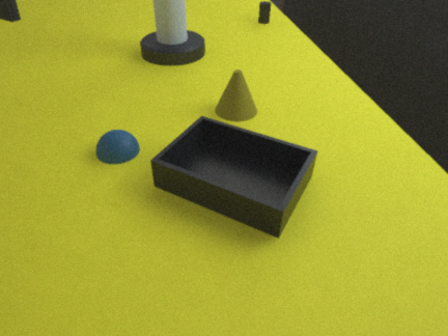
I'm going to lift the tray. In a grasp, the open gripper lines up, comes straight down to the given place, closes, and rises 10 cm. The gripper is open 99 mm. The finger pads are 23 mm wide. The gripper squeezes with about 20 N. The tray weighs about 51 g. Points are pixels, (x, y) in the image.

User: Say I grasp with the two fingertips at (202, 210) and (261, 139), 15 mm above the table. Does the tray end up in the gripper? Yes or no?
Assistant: Yes
